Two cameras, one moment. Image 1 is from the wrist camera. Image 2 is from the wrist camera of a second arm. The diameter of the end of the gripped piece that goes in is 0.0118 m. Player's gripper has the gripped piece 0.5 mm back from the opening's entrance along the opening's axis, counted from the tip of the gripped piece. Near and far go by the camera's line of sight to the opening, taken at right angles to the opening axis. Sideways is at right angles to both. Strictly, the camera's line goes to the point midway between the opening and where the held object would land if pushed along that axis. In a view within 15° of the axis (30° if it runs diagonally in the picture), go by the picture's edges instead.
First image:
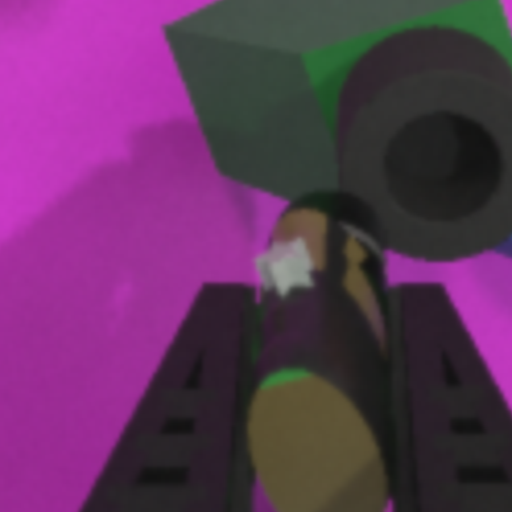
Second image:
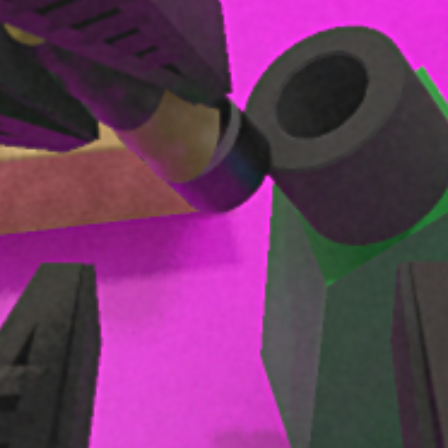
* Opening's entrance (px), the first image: (442, 169)
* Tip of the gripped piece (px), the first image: (329, 237)
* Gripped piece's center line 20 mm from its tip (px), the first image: (324, 346)
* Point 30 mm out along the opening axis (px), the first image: (474, 315)
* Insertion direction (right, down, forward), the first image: [-0.01, -0.27, 0.96]
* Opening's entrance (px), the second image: (319, 94)
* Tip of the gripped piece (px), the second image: (229, 171)
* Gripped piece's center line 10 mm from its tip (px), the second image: (182, 125)
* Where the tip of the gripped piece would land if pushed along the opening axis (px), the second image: (231, 173)
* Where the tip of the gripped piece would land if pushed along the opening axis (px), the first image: (329, 235)
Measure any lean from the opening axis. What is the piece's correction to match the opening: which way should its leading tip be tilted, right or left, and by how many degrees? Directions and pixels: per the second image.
Left, 3 degrees
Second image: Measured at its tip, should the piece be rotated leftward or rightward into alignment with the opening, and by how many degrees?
Leftward, 3°
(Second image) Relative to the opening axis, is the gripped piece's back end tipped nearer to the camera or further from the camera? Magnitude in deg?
2 deg nearer
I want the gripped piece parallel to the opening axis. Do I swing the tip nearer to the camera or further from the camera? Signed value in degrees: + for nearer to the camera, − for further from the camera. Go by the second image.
2
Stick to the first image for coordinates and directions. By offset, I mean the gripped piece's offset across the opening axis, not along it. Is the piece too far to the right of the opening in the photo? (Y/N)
N
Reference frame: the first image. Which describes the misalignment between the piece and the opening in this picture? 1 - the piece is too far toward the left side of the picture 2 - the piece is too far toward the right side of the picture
1
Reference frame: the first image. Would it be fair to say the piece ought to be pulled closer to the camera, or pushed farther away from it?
pulled
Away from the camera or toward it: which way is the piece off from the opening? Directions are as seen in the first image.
away
